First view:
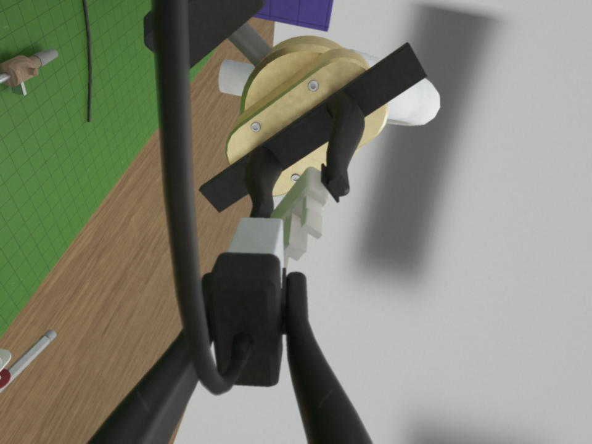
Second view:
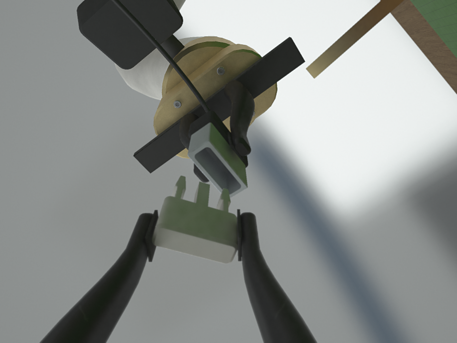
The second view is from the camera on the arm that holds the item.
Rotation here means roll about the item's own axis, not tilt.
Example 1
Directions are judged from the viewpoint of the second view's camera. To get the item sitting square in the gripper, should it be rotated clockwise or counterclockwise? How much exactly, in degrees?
19.4° counterclockwise
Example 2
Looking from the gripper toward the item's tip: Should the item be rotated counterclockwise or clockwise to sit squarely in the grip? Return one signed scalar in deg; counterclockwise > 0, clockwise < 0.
19.4
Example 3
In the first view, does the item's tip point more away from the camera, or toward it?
Toward
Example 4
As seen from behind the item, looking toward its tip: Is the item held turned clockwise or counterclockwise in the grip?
Clockwise
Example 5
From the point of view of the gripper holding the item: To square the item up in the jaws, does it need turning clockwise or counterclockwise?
Counterclockwise
